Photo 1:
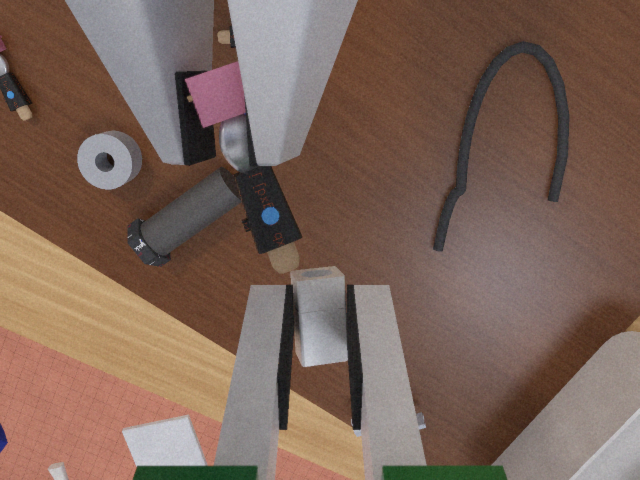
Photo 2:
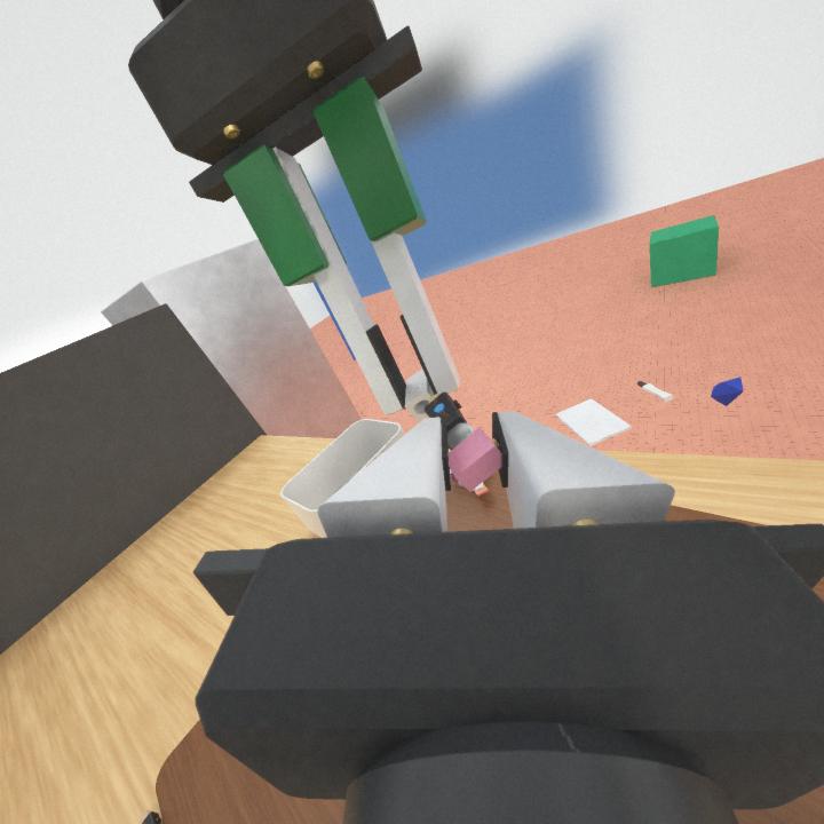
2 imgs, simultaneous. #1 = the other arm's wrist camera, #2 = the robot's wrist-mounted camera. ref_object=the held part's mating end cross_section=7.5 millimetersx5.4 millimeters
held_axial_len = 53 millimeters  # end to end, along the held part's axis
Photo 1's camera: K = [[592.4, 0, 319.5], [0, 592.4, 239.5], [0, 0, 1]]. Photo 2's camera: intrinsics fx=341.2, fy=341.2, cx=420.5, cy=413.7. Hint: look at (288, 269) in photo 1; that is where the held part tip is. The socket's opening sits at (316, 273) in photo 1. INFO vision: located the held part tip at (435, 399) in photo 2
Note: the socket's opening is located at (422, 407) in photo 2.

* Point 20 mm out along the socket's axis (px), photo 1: (312, 199)
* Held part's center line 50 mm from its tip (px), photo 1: (219, 82)
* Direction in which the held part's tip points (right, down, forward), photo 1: [0.32, 0.91, 0.26]
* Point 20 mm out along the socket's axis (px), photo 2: (423, 435)
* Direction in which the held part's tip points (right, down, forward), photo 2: [-0.23, -0.43, 0.87]
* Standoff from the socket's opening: 0.2 cm
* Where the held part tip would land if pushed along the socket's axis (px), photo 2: (434, 396)
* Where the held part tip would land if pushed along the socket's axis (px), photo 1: (289, 277)
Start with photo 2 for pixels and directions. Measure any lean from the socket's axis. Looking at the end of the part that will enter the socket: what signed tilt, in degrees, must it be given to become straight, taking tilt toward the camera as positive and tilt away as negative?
9°
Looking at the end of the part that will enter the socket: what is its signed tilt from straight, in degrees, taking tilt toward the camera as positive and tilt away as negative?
-9°
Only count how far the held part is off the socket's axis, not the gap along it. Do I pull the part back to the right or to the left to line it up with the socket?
left
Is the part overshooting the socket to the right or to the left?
right
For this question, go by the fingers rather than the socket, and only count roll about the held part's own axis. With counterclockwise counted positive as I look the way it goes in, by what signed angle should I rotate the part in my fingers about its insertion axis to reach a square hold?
-33°
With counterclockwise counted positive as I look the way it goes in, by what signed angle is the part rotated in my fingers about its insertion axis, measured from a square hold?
33°
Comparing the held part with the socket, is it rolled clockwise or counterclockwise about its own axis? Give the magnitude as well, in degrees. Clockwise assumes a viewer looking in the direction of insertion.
Counterclockwise, 1°
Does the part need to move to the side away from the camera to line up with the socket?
Yes
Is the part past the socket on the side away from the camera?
No
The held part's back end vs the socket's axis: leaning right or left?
Right
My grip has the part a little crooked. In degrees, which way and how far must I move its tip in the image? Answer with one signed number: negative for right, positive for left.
-13°
